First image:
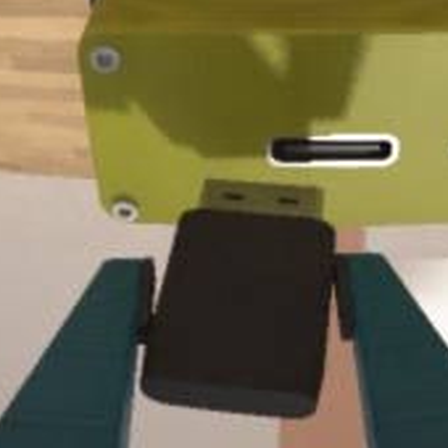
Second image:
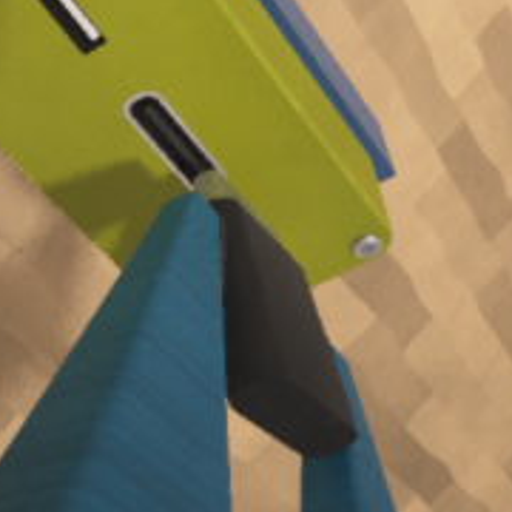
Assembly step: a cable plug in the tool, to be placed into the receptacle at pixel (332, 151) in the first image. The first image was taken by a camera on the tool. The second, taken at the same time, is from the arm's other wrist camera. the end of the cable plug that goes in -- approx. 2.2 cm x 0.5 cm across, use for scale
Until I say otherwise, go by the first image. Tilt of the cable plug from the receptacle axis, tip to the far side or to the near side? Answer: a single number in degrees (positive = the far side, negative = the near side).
-5
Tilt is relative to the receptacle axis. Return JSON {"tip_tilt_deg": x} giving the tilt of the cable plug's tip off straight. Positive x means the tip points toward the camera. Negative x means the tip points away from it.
{"tip_tilt_deg": 5}
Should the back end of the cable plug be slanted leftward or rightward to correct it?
It should be slanted rightward.
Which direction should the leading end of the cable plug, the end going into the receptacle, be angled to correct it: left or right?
left
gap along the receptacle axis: 7.1 mm
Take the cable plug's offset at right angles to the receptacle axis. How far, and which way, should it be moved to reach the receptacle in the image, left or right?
12.7 mm right
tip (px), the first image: (263, 190)
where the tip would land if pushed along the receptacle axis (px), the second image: (234, 183)
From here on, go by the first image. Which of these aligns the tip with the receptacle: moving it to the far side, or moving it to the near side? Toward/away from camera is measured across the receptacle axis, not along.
near side
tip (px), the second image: (236, 209)
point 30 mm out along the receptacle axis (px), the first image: (341, 271)
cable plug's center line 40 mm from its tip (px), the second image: (291, 403)
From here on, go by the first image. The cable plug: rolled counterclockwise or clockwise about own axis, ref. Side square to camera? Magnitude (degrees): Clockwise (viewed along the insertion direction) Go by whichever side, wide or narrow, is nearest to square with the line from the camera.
counterclockwise, 7°
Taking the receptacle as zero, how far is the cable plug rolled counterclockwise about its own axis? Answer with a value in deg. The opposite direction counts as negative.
0
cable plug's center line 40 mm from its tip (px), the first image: (230, 382)
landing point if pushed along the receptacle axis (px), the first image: (264, 165)
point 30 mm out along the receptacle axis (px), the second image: (177, 271)
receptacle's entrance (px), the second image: (176, 145)
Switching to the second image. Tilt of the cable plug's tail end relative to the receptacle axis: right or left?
right
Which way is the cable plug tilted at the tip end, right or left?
Left
